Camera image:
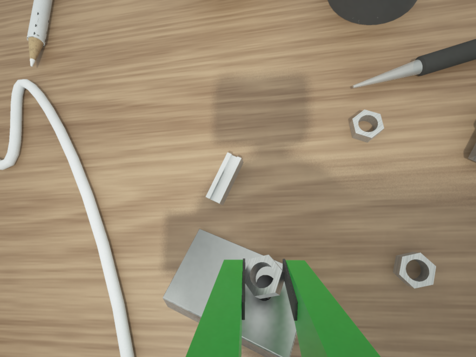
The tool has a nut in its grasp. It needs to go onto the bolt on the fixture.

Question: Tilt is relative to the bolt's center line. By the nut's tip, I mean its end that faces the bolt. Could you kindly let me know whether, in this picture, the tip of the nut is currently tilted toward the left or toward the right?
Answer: The tip is tilted toward the right.
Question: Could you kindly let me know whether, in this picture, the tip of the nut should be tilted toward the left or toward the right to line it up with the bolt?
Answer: The tip should be tilted toward the left.
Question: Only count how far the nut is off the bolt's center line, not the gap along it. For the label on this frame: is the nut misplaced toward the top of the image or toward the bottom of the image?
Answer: Top
